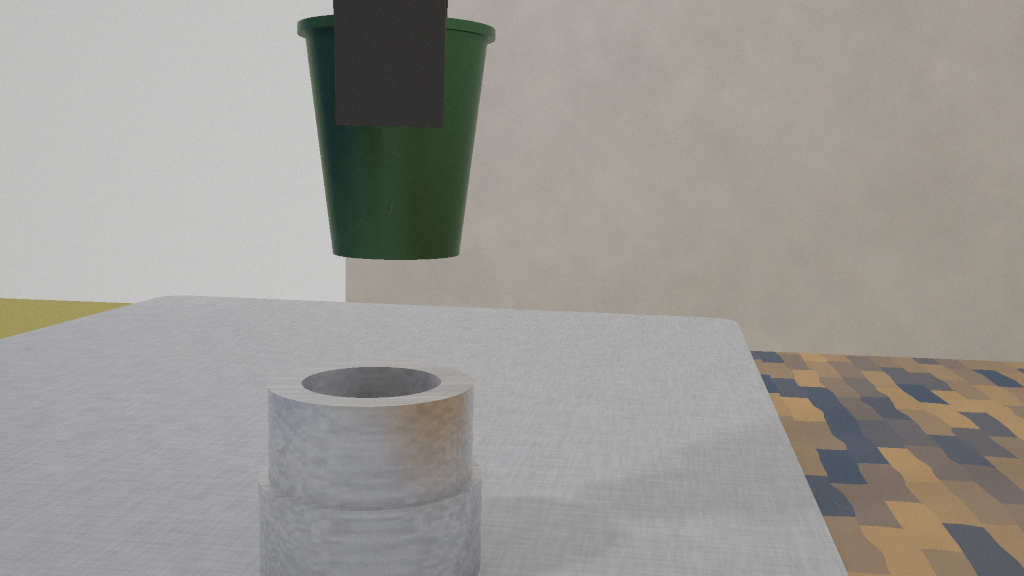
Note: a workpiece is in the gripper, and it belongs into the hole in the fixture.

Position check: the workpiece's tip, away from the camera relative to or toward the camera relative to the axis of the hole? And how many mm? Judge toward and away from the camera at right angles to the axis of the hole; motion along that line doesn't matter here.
Away, 5 mm
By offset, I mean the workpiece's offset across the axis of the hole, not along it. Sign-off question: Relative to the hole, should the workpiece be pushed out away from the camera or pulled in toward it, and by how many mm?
In toward the camera, 5 mm
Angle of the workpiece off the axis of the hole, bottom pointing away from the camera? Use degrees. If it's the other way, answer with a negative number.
0
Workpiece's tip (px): (396, 253)
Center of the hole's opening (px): (372, 381)
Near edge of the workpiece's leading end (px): (397, 259)
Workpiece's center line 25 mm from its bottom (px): (397, 133)
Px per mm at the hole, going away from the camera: 1.1
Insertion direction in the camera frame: [-0.02, 0.99, 0.13]
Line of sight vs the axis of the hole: 77°
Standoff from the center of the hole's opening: 26 mm
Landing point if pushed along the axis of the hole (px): (396, 375)
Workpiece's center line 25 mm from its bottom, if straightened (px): (397, 133)
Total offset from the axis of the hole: 7 mm
